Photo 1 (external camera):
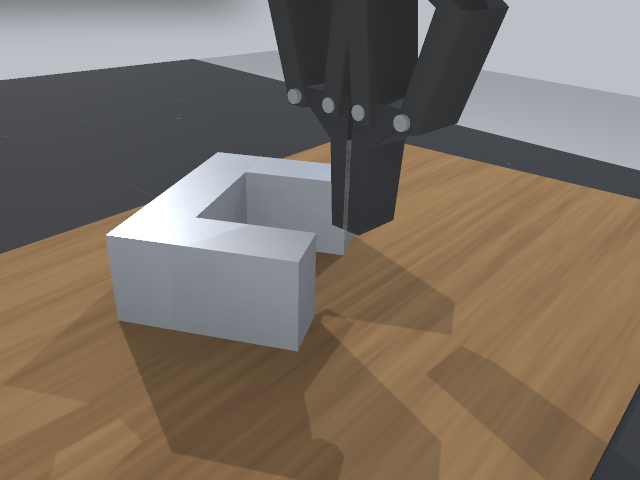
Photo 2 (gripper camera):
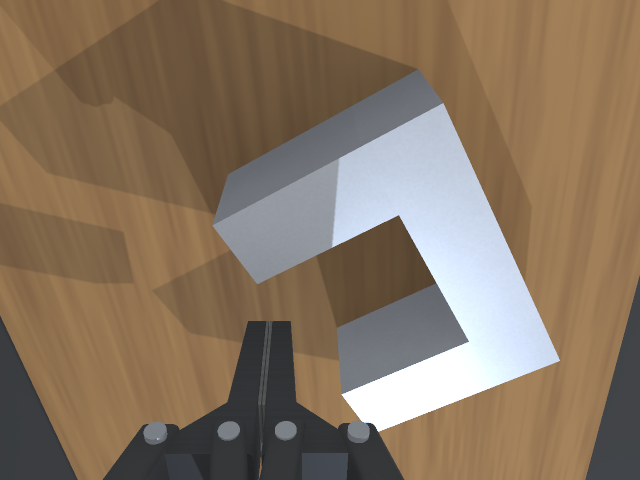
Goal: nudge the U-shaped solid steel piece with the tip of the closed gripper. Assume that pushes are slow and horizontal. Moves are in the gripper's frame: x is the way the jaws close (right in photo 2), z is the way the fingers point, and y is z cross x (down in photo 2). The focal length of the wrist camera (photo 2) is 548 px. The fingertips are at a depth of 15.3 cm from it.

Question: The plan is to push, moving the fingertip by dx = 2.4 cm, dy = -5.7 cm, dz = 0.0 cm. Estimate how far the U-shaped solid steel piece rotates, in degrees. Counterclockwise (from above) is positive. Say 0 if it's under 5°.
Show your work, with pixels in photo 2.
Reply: The push goes from (270, 346) to (367, 155).
In photo 2, it goes mostly up.
The center of mass is at (410, 258). Projected to the push's height, it's at (417, 279).
The push's line passes left of the center of mass.
Pushing up, left of the center of mass, turns it clockwise.
Answer: -37
